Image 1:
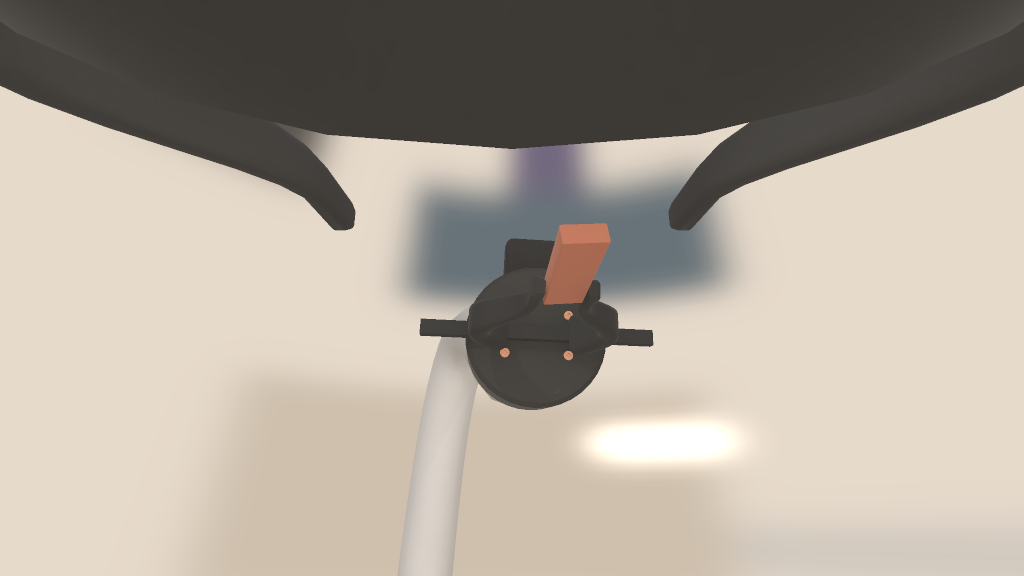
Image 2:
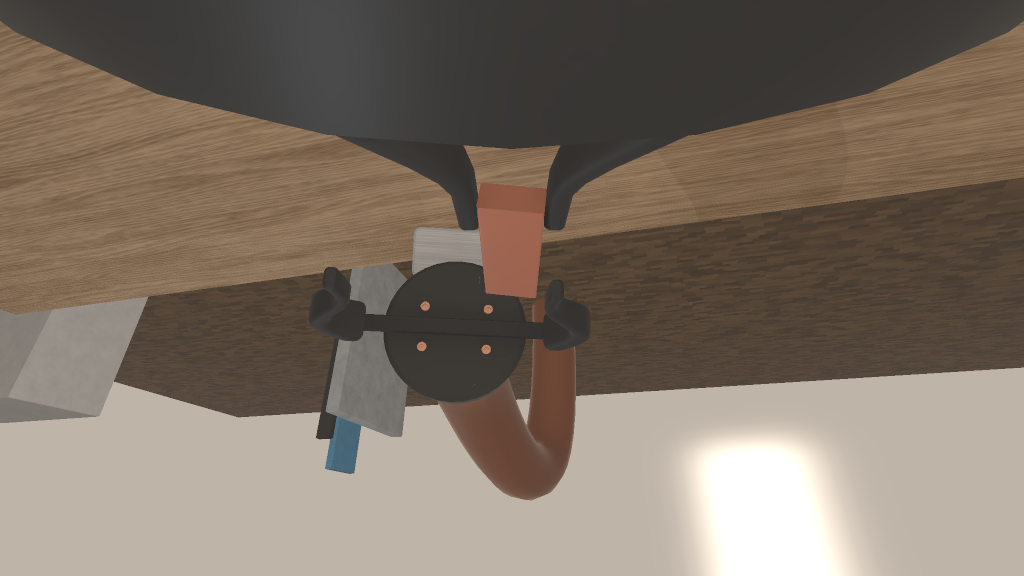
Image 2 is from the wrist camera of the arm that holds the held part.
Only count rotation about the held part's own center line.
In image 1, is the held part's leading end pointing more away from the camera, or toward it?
Toward

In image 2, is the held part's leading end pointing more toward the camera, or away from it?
Away

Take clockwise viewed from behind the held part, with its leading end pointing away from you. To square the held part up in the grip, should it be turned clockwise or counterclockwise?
Counterclockwise

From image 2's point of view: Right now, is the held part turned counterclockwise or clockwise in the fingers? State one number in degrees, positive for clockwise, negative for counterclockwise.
7
